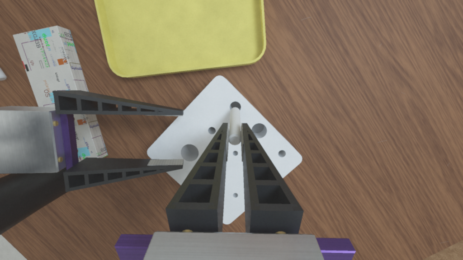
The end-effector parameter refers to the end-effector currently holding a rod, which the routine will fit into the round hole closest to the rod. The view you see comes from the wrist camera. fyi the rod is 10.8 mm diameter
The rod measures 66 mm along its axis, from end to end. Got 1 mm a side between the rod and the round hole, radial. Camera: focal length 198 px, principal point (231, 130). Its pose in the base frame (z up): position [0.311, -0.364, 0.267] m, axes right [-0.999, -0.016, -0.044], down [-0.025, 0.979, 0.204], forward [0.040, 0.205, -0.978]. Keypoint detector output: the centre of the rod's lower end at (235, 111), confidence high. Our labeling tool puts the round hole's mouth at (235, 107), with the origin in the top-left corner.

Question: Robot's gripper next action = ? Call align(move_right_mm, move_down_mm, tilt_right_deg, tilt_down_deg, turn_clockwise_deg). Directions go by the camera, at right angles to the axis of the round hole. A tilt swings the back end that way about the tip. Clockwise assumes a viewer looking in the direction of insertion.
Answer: align(0.2, -4.7, -1, -15, 0)

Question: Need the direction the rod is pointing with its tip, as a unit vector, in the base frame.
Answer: [0.03, -0.26, -0.97]

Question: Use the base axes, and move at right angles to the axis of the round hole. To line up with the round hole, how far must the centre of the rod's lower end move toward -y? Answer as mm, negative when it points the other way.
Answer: +5

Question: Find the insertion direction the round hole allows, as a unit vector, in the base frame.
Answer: [0.00, 0.00, -1.00]

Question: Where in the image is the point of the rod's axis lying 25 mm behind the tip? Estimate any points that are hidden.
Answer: (235, 120)

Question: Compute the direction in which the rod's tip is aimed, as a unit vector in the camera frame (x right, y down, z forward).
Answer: [0.02, -0.45, 0.89]

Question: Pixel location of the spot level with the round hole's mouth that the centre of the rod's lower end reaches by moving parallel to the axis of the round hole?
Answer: (235, 111)
